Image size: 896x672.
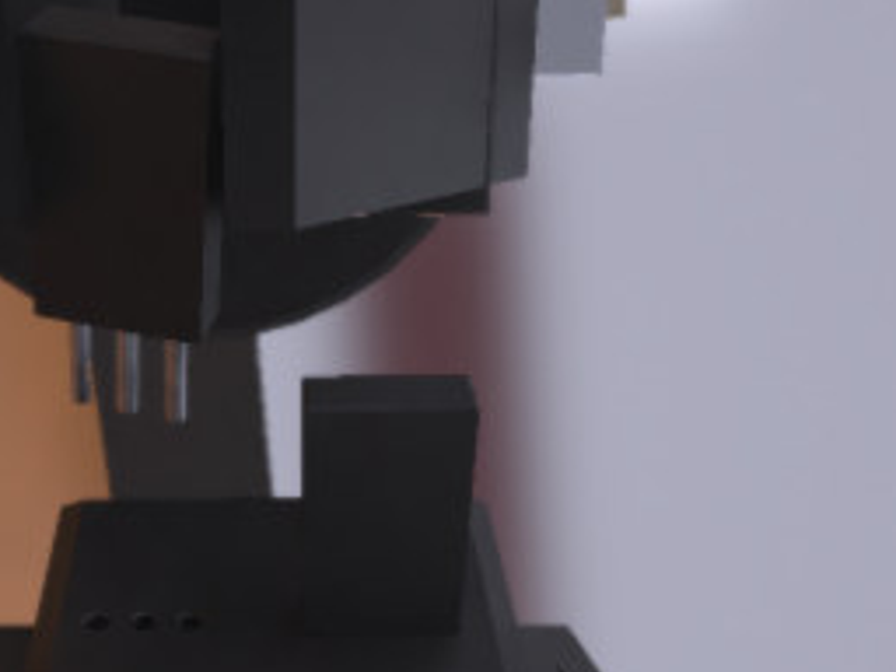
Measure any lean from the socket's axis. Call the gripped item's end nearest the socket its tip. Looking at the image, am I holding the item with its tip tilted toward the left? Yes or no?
Yes
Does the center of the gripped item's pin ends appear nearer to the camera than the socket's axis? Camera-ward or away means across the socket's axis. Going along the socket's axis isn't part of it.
No
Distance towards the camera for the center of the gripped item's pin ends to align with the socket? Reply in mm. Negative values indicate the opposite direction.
4.5
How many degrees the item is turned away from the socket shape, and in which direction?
13° clockwise
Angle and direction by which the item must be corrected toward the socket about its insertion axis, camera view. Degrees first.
13° counterclockwise
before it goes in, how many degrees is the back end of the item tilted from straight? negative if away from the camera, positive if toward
+6°
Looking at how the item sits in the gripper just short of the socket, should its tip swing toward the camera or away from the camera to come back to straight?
Its tip should swing 6° toward the camera.
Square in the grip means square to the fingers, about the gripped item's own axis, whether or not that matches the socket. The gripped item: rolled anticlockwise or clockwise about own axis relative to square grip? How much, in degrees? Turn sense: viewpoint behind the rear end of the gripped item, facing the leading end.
Clockwise, 13°
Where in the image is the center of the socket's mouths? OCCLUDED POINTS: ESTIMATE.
(143, 620)
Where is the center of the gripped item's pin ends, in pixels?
(127, 407)
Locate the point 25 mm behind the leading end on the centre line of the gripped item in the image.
(125, 68)
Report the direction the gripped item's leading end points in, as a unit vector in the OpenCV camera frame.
[-0.06, 0.80, 0.60]
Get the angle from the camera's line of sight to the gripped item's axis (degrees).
54°
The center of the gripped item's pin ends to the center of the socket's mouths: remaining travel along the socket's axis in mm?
15.9 mm
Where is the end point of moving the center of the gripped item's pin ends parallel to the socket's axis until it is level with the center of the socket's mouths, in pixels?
(141, 583)
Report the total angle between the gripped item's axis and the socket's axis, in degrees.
6°
